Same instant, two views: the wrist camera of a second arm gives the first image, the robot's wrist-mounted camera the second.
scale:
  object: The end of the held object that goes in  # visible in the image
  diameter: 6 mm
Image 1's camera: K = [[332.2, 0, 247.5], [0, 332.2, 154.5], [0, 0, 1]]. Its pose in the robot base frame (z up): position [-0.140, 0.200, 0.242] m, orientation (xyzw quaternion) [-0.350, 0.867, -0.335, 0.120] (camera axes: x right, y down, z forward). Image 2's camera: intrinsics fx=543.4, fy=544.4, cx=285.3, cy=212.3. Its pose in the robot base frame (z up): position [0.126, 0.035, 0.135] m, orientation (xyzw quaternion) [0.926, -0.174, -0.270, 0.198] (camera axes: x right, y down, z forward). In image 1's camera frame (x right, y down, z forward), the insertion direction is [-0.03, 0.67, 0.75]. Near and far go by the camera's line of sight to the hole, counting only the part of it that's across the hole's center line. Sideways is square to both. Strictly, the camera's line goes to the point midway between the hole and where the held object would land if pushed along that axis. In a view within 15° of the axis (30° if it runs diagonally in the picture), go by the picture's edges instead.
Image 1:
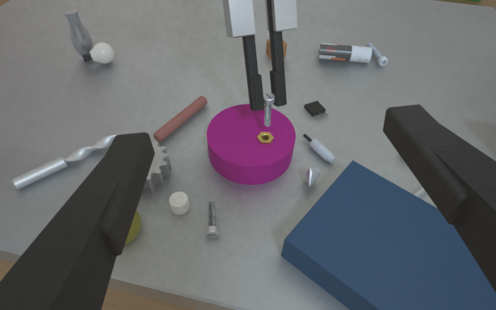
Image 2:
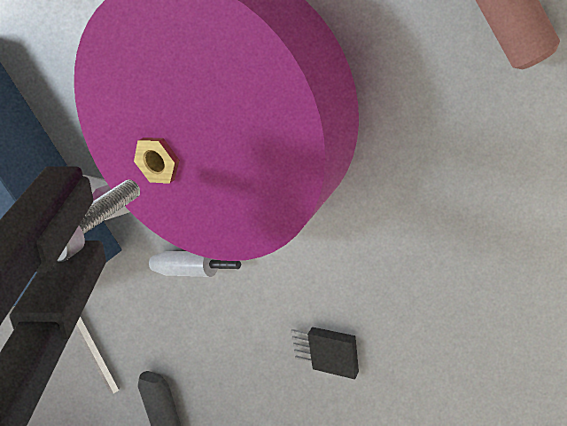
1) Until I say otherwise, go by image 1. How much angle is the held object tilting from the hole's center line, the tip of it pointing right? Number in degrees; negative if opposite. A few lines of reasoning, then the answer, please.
Tip at (267, 124)
30 mm back along its center line: (268, 98)
If it were straight, that would be at (269, 99)
The difference has a component of 1.5 px left
At about 1.14 px/mm, that's 1.5 / 1.14 = 1.3 mm
Its back end leans asin(1.3 / 30) = 2° that way, so its tip points right
So: 2
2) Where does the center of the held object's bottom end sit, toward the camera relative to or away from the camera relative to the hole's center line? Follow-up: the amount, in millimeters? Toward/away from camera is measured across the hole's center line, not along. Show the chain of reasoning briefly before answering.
Image 1: tip at (267, 124), hole at (265, 137)
Image 2: tip at (132, 188), hole at (153, 162)
Let g be the gap along the axis, d the offset away from image 1's camera, and s the offset to the right in image 1
s ≈ 0.7 mm
In image 1 it looks 12.1 mm out along the axis: 0.71 g + 0.71 d = 12.1
In image 2 it looks 9.4 mm out along the axis: 0.72 g - 0.35 d + 0.59 s = 9.4
Solving: g = 14.0 mm, d = 3.1 mm
So: 3.1 mm away
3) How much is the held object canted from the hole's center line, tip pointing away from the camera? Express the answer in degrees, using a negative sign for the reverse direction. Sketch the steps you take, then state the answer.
Tip at (267, 124)
30 mm back along its center line: (268, 98)
If it were straight, that would be at (269, 99)
The difference has a component of 0.6 px away from the camera
At about 0.72 px/mm, that's 0.6 / 0.72 = 0.8 mm
Its back end leans asin(0.8 / 30) = 2° that way, so its tip points toward the camera
So: -2
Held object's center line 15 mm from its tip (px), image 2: (98, 210)
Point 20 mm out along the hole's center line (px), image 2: (110, 189)
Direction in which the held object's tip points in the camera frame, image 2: [0.39, -0.45, 0.80]
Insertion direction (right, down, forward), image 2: [0.43, -0.46, 0.78]
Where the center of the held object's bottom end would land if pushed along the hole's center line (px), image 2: (161, 169)
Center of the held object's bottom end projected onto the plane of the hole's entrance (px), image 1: (266, 134)
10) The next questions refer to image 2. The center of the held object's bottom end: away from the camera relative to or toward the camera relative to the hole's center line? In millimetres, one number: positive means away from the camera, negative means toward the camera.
-0.9
